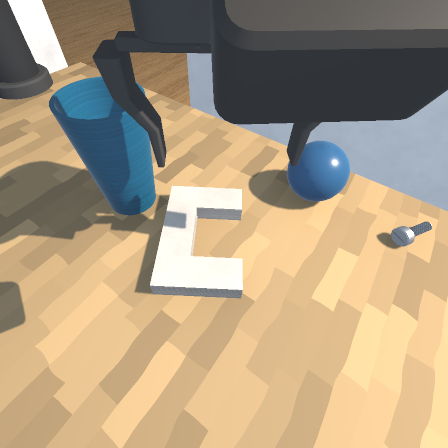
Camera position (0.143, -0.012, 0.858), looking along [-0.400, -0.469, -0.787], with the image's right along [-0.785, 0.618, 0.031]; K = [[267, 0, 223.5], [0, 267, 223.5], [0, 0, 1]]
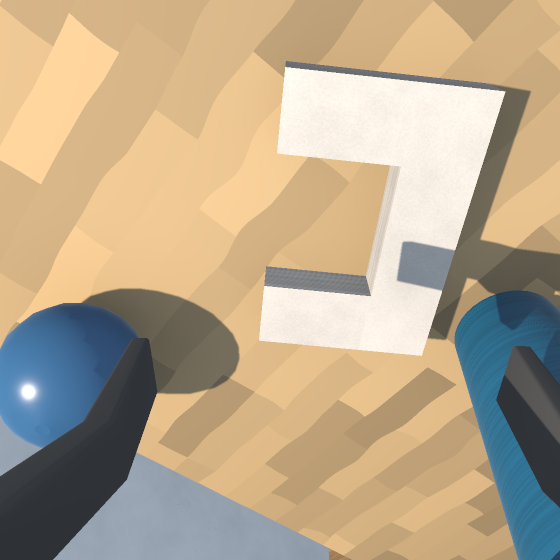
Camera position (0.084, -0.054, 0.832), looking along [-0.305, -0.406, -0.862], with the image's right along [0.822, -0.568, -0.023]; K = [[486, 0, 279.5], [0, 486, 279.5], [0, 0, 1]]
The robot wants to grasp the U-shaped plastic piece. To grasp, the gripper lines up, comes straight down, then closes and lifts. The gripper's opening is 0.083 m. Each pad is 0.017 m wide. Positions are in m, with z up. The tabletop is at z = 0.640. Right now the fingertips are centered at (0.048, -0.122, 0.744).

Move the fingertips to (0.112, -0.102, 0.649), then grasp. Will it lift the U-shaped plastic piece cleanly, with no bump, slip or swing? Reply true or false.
false

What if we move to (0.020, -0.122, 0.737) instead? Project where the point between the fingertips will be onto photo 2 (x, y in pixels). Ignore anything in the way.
(238, 396)

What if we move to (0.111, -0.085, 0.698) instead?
(454, 41)

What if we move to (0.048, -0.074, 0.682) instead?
(232, 135)

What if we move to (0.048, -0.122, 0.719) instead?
(322, 311)
